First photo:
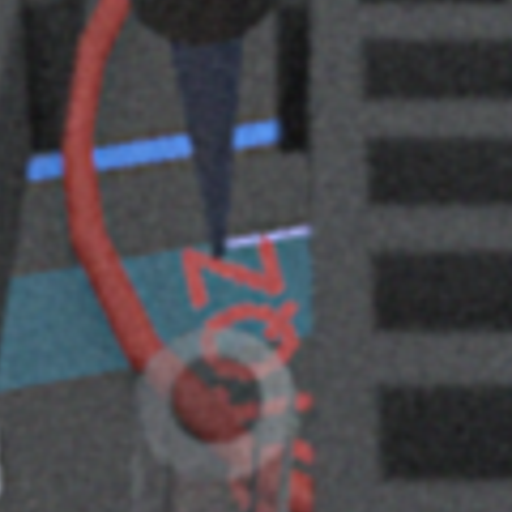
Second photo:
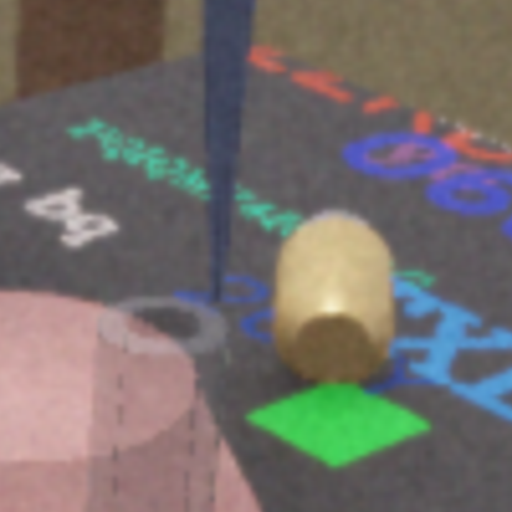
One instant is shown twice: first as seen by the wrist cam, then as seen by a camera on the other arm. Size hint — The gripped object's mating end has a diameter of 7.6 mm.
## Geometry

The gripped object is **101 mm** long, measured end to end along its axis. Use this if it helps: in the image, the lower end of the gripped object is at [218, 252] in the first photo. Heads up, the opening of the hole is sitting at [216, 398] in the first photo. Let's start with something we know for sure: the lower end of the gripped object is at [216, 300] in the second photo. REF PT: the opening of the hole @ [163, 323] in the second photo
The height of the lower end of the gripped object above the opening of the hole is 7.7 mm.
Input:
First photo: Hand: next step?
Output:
Swing the gripped object's tail end 3.0 deg right and 9.9 deg away from the camera, pivoting on its bottom. Move the gripped object 0.06 cm right and 1.04 cm toward the camera. Then push it straight in.
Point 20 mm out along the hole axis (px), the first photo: [223, 266]
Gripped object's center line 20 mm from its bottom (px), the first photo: [212, 148]
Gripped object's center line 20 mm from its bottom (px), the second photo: [223, 127]
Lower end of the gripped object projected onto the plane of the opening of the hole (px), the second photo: [211, 360]
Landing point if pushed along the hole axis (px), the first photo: [215, 301]
